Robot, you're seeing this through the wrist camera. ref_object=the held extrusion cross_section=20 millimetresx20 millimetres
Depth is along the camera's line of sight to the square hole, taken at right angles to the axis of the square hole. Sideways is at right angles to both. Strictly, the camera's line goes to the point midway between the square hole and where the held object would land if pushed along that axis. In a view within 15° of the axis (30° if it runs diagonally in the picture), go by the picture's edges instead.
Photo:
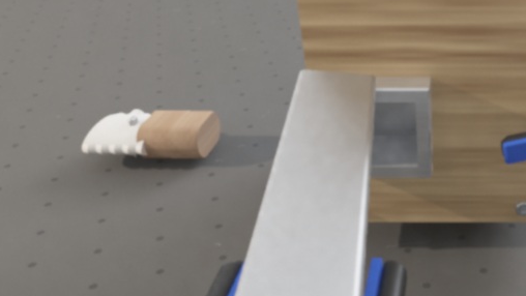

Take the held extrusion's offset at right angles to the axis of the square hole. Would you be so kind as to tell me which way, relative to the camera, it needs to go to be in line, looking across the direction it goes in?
Away from the camera
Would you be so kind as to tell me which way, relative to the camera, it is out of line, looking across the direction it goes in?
Toward the camera
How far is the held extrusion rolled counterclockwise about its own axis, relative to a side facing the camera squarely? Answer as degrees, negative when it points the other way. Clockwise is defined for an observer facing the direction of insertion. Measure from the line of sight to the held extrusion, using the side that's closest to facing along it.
7
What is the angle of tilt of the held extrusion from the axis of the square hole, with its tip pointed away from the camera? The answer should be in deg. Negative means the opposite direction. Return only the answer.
-2
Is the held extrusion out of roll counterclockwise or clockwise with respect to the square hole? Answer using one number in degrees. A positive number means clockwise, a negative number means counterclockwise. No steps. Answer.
7
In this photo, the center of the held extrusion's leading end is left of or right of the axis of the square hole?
left
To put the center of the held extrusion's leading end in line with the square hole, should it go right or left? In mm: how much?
14 mm right
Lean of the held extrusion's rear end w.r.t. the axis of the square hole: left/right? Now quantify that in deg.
6° right
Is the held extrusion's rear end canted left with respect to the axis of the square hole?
no
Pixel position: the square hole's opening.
(380, 135)
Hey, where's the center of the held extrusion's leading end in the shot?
(337, 105)
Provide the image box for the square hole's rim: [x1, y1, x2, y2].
[340, 102, 418, 167]
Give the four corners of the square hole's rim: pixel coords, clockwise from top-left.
(340, 102), (415, 102), (418, 167), (346, 167)
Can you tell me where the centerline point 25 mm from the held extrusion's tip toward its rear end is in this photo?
(329, 155)
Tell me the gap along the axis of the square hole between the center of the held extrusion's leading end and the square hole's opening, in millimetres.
3
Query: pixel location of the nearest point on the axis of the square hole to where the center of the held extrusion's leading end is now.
(379, 140)
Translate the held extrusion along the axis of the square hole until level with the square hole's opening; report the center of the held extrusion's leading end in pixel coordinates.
(339, 101)
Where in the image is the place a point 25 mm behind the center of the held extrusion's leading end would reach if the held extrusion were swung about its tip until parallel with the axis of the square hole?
(319, 149)
